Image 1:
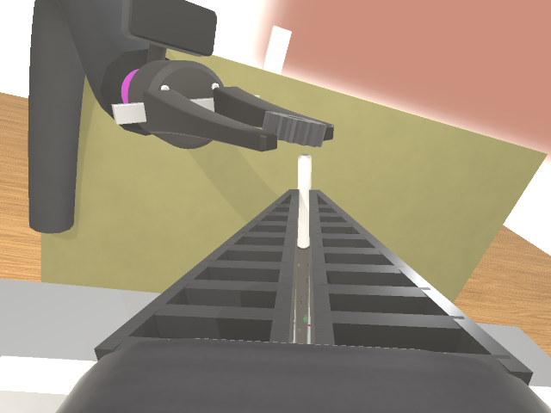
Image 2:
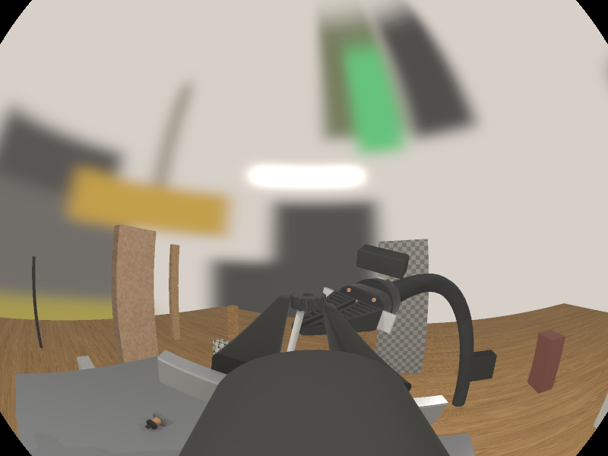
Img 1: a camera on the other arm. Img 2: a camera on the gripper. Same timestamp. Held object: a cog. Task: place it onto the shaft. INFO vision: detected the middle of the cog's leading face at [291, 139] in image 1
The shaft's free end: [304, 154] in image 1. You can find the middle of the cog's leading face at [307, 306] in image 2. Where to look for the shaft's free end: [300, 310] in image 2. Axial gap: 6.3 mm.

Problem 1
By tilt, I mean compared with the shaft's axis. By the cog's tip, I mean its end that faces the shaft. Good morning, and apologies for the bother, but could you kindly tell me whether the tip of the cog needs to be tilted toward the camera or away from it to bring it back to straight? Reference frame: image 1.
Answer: Away
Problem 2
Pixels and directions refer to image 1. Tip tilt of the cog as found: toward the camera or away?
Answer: As found, the tip is tilted 4° toward the camera.
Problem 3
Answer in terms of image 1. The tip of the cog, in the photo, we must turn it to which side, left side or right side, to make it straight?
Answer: right
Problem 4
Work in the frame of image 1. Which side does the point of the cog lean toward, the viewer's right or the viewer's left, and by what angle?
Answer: The viewer's left, 13°
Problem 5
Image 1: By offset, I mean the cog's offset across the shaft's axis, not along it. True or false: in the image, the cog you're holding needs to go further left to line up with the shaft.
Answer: False
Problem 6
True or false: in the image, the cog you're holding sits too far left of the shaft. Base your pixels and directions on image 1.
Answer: True
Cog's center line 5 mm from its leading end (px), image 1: [294, 127]
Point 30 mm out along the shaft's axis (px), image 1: [306, 79]
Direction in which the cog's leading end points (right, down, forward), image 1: [-0.21, 0.93, 0.31]
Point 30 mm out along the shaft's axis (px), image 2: [309, 273]
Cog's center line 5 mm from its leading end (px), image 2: [307, 299]
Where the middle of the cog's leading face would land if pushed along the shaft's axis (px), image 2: [305, 313]
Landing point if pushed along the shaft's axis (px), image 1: [291, 154]
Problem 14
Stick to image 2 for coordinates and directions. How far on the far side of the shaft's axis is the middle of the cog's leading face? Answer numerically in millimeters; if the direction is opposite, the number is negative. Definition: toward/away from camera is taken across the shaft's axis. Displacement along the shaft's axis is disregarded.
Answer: -3.9
